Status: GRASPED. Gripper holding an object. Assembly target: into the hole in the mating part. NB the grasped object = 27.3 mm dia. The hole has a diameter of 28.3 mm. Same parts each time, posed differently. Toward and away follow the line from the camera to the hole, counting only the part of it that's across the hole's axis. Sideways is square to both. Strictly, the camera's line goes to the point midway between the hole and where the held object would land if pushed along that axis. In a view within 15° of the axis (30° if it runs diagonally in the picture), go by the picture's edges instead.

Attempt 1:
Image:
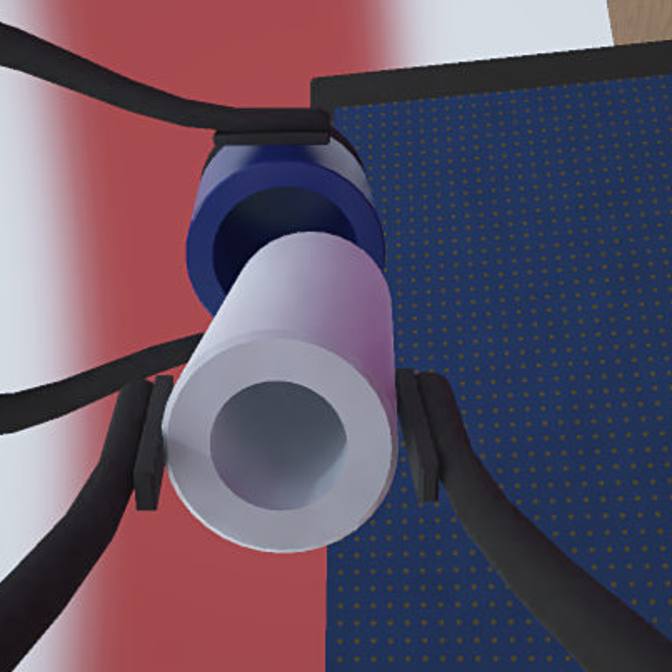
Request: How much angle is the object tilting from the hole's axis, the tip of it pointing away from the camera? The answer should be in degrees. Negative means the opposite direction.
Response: +9
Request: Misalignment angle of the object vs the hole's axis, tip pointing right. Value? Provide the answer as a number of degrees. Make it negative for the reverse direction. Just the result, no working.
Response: +5
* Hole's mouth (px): (285, 256)

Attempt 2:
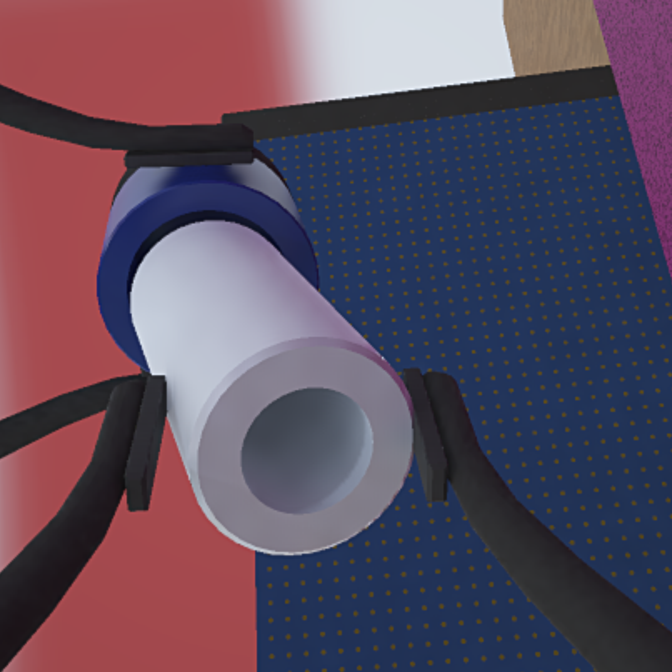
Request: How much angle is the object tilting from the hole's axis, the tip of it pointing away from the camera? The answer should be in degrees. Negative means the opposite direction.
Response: +3
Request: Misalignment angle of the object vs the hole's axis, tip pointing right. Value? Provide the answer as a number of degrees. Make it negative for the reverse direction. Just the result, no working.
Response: -9
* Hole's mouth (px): (209, 288)

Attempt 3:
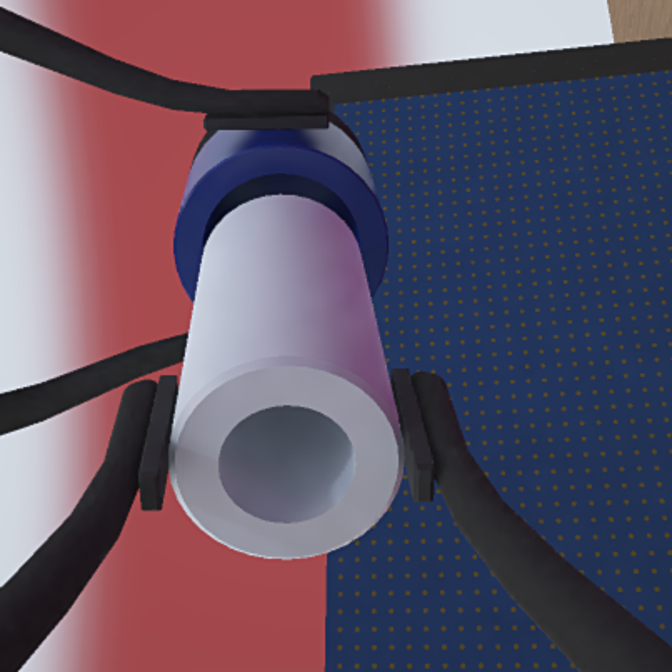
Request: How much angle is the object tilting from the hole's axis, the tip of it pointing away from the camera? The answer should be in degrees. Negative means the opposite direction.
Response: 0
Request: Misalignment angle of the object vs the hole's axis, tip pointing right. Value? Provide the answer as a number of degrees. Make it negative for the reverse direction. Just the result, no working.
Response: 0
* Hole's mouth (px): (281, 249)

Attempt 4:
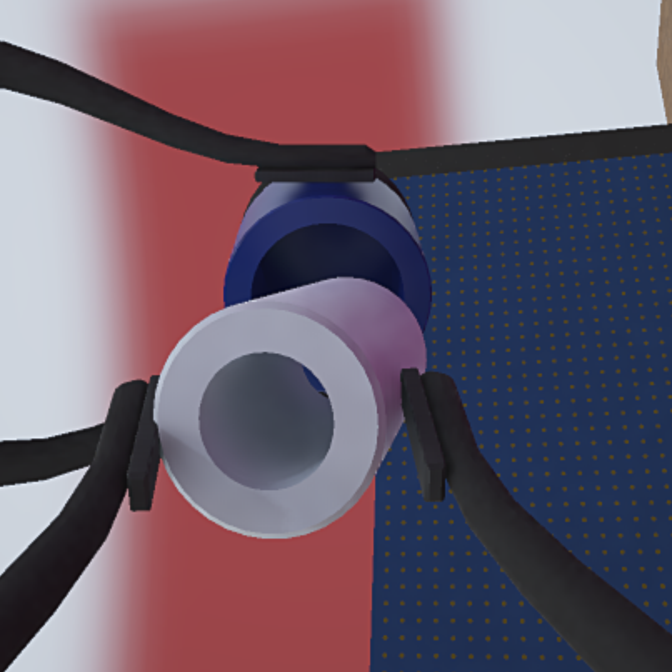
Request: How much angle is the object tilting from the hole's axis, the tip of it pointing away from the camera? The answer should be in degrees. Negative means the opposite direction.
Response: +16
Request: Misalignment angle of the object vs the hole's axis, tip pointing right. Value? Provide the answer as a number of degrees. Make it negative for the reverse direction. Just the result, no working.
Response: +10
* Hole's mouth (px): (327, 297)

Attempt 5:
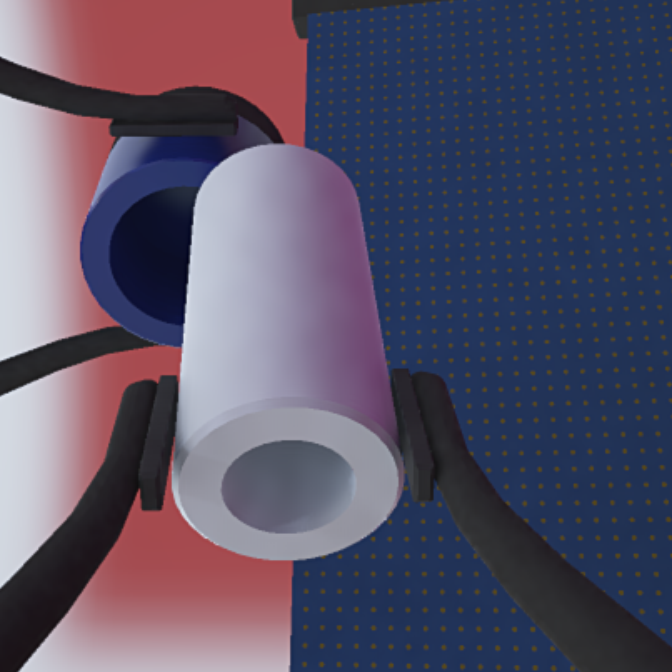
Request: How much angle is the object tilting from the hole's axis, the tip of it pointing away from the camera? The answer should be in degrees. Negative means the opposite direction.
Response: -7
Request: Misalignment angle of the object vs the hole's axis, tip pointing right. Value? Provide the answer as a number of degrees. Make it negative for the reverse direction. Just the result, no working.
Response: -1
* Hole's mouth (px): (188, 258)

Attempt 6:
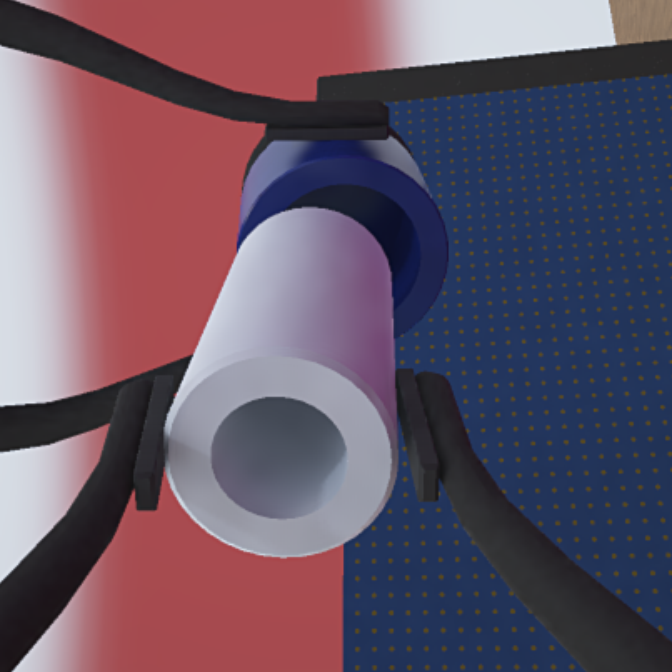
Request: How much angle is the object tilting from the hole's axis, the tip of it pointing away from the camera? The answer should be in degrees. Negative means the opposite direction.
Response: +4
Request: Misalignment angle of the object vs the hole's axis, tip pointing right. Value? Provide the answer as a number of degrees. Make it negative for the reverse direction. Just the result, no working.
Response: +5
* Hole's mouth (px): (342, 259)

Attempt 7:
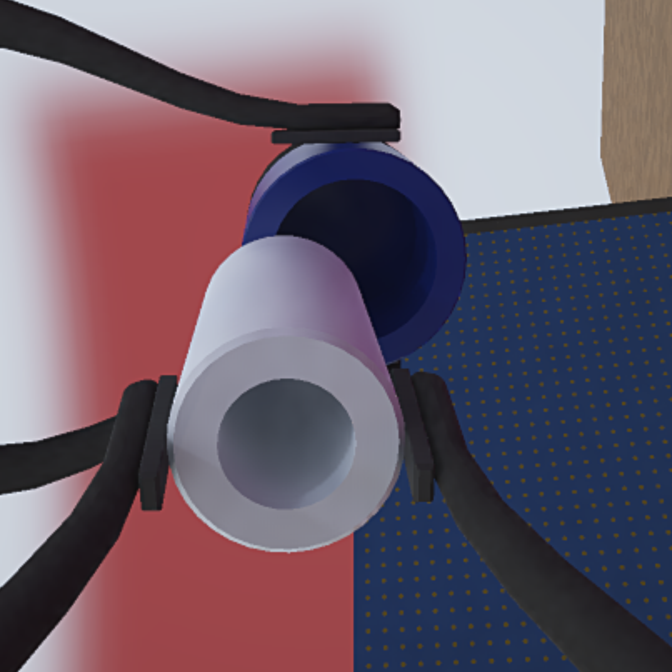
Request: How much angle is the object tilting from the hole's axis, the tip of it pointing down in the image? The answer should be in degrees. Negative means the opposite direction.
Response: 0
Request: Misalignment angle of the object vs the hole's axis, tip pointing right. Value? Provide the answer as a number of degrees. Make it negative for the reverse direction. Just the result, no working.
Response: 0
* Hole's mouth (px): (354, 262)

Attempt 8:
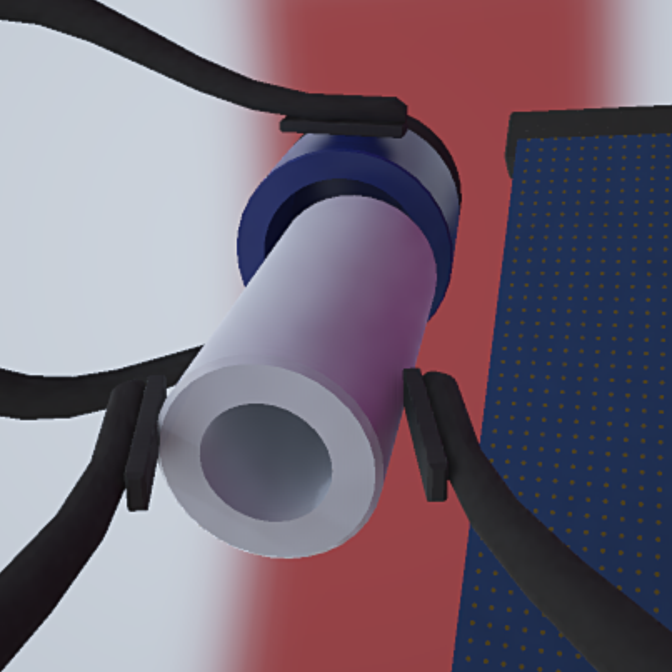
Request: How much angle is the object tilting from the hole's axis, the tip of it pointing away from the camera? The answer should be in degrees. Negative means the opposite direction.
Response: -3
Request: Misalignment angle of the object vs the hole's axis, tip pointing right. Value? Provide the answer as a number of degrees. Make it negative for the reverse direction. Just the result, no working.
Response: +1
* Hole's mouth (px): (342, 256)
